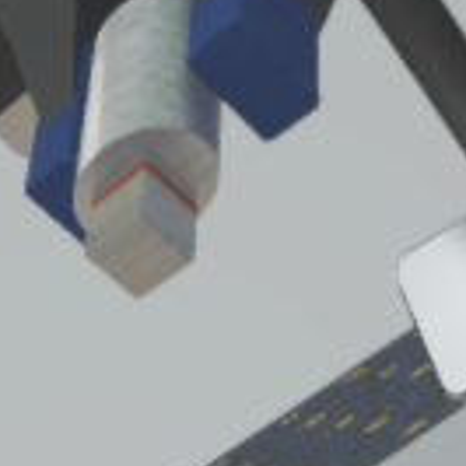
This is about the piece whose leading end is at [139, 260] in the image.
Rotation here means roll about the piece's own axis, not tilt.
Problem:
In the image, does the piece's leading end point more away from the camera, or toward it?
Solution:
Toward
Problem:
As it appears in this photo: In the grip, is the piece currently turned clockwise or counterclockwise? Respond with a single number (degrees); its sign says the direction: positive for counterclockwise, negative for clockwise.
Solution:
0
